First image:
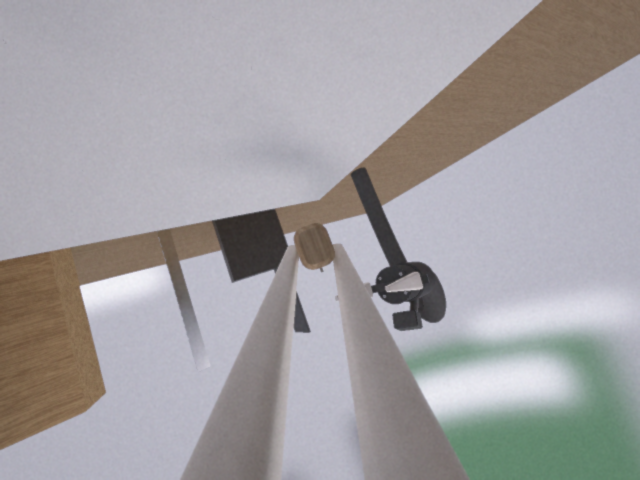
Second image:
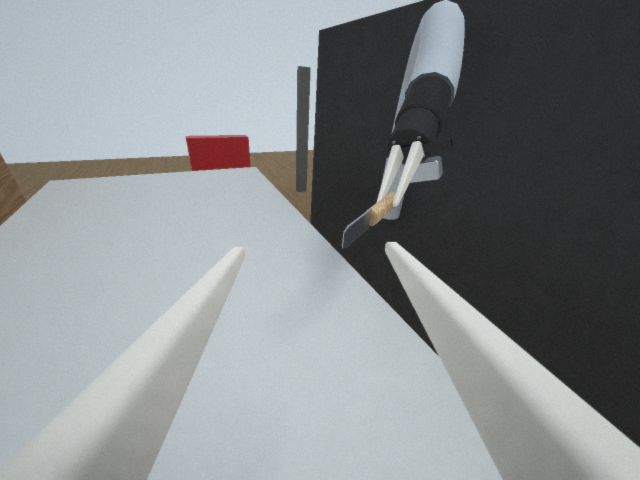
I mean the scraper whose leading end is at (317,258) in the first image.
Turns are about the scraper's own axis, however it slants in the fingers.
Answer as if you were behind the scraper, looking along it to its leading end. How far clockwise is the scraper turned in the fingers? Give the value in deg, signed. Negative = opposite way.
-18
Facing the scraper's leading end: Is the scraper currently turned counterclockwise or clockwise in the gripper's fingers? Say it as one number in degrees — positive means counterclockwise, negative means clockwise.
-18
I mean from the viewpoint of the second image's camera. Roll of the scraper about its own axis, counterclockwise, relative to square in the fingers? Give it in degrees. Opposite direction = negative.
-18
